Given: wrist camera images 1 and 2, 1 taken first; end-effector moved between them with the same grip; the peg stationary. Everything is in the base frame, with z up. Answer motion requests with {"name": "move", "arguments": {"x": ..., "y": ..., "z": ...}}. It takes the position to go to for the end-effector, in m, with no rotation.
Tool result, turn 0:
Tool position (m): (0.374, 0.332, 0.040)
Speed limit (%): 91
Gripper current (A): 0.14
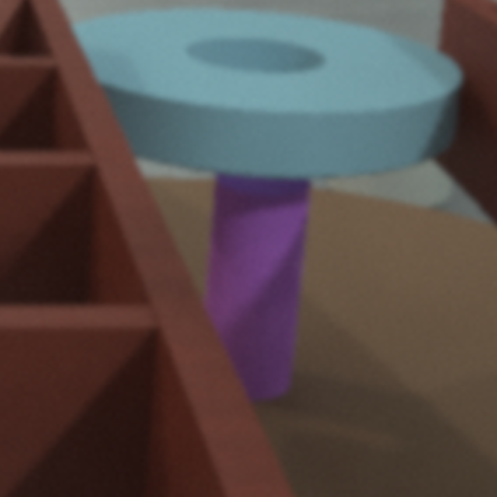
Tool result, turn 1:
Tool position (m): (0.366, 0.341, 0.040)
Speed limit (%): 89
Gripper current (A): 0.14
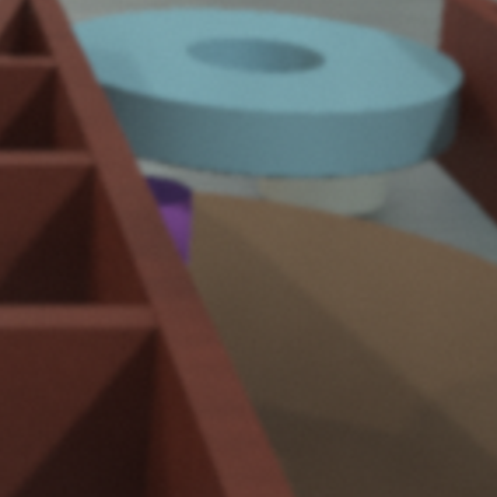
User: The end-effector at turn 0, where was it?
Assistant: (0.374, 0.332, 0.040)

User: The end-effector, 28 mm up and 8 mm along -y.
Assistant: {"name": "move", "arguments": {"x": 0.366, "y": 0.333, "z": 0.068}}
